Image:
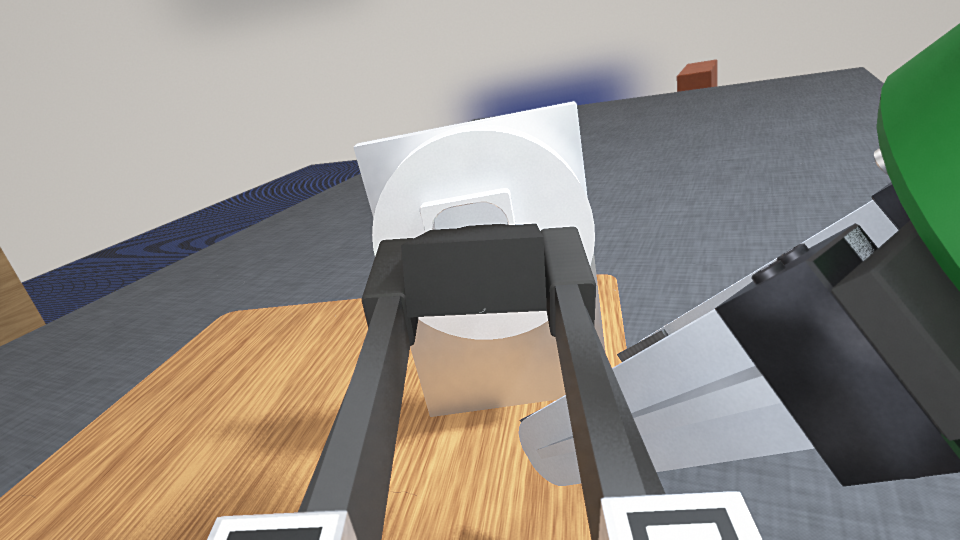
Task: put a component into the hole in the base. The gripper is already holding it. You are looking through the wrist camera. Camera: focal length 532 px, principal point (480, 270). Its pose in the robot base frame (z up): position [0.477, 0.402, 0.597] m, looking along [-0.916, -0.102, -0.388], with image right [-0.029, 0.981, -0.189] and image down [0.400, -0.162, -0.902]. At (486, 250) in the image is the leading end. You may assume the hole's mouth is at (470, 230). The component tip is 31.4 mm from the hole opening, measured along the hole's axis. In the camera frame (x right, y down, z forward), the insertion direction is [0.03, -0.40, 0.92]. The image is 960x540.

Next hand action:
Tilt the component's back end 4 degrees right and 14 degrees to the far side, pivoting on its leading end. Turn it 6 degrees counterclockwise, as seen from its back end. Move the component 6.0 mm left and 5.0 mm to the far side. Then slide it straight in.
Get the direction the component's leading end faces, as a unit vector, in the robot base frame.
[-0.97, -0.01, -0.25]
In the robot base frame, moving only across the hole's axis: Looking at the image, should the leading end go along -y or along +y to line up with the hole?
-y
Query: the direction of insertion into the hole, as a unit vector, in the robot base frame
[-1.00, 0.00, 0.00]
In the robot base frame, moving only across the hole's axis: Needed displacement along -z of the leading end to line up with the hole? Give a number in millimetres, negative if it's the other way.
3.2
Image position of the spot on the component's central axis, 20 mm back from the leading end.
(482, 259)
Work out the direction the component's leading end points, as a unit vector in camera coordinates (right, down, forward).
[0.07, -0.16, 0.99]
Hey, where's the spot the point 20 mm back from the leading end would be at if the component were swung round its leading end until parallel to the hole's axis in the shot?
(485, 277)
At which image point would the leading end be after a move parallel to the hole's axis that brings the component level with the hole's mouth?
(488, 218)
